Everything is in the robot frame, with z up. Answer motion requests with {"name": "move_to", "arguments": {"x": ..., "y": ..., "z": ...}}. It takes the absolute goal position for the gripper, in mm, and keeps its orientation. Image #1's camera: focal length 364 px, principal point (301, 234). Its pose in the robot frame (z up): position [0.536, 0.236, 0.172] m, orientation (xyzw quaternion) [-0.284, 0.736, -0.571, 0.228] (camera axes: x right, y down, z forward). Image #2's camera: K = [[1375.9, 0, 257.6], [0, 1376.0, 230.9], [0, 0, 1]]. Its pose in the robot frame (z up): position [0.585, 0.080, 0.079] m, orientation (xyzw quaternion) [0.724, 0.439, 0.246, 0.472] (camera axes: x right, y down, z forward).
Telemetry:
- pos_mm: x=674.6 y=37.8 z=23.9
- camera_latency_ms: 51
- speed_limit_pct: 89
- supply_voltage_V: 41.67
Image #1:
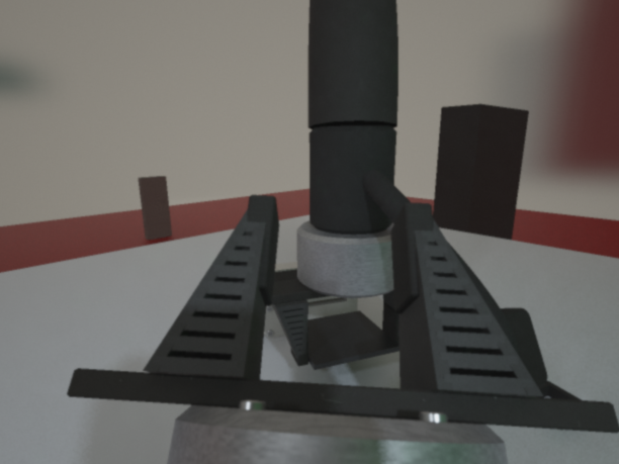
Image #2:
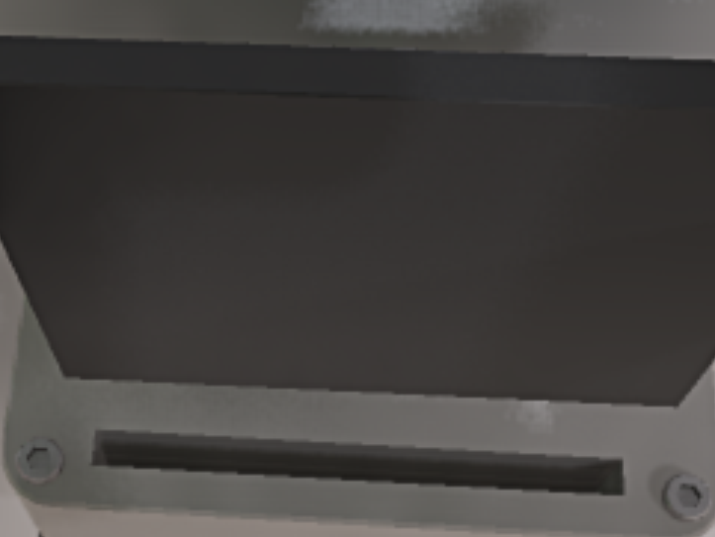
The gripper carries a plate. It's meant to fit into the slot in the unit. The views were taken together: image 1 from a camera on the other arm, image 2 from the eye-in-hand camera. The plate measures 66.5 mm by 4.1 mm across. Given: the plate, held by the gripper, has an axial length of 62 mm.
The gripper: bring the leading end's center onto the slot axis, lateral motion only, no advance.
{"name": "move_to", "arguments": {"x": 674.9, "y": 38.2, "z": 25.8}}
